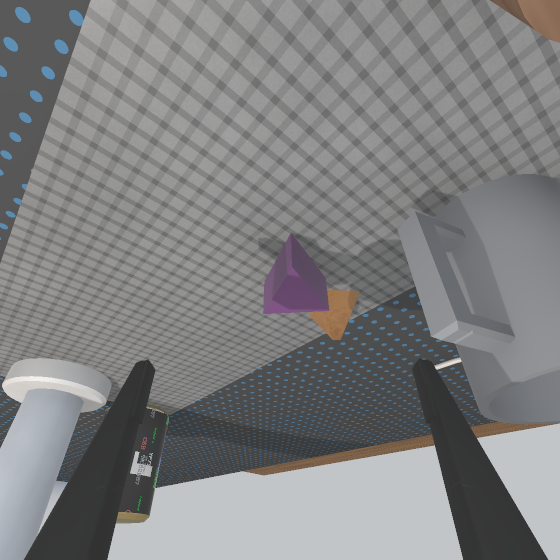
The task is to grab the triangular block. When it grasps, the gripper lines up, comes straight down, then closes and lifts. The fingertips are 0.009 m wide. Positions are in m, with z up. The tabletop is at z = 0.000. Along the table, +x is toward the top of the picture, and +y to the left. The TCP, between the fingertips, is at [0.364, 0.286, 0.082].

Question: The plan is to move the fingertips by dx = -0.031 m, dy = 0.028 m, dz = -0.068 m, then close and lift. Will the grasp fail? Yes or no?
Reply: No

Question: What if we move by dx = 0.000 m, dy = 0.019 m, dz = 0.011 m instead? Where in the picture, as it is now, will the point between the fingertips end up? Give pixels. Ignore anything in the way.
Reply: [229, 393]

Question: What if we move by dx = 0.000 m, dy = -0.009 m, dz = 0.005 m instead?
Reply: [308, 377]

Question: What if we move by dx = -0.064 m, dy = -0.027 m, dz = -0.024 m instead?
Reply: [329, 374]

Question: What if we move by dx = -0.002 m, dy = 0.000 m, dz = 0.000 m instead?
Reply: [283, 365]

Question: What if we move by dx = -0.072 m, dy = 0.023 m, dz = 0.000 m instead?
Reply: [239, 421]

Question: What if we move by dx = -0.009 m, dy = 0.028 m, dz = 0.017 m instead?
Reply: [207, 416]

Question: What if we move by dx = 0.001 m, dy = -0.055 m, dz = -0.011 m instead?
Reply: [420, 337]
